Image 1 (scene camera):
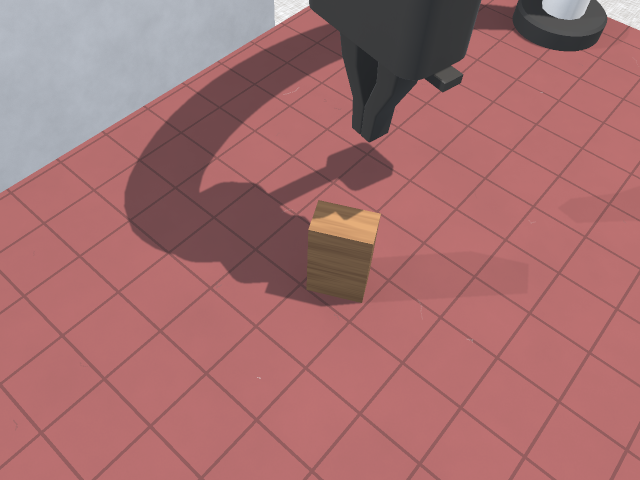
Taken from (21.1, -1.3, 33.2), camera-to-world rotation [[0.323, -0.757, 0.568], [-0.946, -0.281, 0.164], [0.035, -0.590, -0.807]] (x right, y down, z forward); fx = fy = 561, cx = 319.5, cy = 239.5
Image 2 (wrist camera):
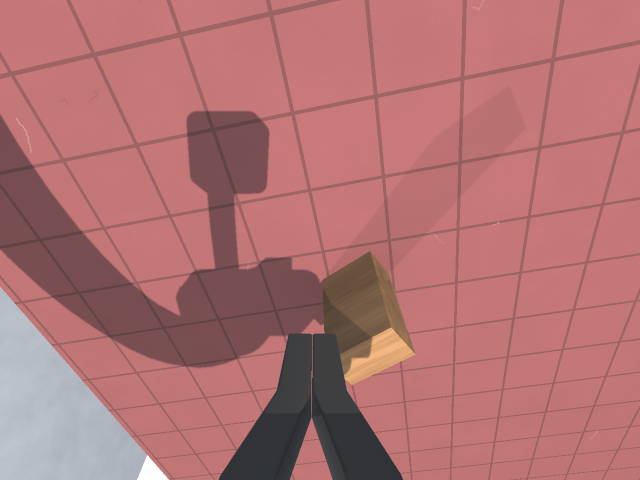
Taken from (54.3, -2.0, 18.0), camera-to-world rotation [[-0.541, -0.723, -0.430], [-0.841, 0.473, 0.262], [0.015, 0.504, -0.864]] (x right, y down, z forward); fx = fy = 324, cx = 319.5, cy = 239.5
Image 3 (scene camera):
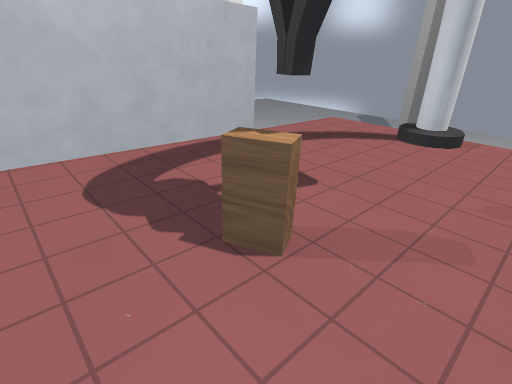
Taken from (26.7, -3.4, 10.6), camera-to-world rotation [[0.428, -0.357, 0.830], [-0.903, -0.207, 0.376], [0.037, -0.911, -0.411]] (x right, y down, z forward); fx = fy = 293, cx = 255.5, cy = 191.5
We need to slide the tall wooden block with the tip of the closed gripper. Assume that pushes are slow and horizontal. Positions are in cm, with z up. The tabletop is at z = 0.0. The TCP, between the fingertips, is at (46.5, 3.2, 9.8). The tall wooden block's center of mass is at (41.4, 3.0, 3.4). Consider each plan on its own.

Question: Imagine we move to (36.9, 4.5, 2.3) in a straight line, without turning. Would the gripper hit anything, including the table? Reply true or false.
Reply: true

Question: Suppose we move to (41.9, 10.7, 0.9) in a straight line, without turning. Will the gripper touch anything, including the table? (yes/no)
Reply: no

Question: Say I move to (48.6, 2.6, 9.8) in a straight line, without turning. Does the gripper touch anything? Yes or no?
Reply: No

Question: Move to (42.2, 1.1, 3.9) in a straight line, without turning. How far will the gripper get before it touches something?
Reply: About 4.6 cm
